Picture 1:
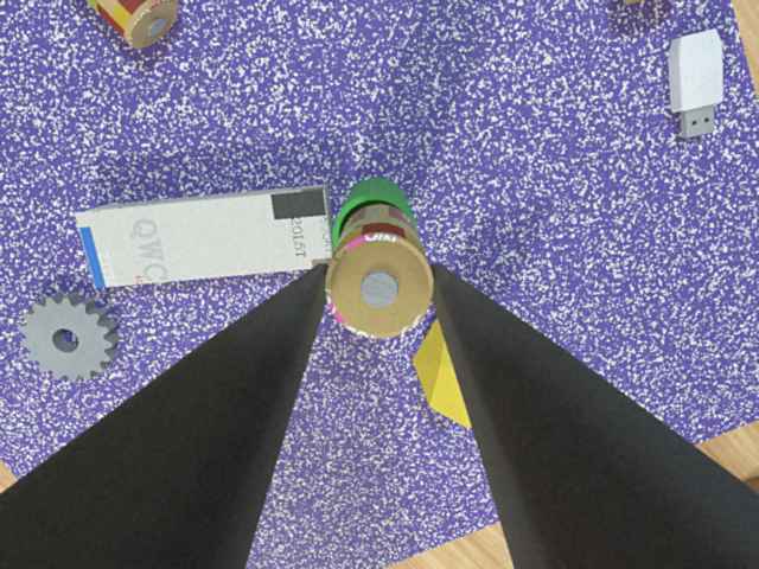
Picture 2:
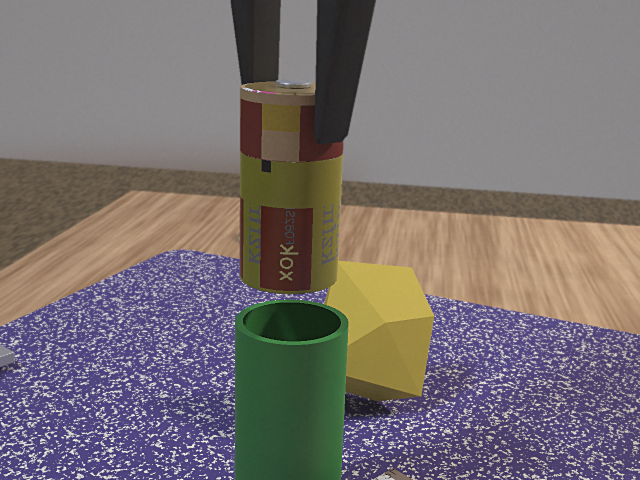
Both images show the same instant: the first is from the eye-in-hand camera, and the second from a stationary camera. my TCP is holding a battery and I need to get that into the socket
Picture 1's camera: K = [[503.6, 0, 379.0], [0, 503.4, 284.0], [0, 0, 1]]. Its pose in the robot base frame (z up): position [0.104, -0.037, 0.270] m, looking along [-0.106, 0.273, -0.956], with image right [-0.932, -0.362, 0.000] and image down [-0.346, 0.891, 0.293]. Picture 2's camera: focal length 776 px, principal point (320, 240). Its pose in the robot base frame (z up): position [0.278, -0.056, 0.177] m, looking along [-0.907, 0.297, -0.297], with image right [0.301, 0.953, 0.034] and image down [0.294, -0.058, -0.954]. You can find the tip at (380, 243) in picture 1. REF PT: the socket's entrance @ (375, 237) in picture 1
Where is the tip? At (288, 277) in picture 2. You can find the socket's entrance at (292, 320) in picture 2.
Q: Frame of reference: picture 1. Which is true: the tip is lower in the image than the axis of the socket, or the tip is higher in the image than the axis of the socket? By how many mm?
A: 0.3 mm higher
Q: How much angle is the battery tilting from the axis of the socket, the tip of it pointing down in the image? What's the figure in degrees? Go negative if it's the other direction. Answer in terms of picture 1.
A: 0
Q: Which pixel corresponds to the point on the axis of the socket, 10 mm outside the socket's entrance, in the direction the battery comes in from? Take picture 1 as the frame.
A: (375, 243)
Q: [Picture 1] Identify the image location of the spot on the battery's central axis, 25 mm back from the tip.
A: (379, 262)
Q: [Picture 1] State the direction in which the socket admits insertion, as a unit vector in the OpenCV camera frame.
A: [0.00, -0.29, 0.96]
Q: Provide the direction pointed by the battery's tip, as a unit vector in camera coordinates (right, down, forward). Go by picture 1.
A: [0.00, -0.29, 0.96]
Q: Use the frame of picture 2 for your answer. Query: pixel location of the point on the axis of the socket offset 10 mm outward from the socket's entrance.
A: (292, 285)
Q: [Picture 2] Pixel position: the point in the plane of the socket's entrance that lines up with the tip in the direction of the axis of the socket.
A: (287, 318)
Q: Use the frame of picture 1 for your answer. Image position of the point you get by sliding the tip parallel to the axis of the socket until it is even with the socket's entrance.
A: (380, 236)
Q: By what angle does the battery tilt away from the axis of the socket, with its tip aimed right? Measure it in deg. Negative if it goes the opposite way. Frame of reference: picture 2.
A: 0
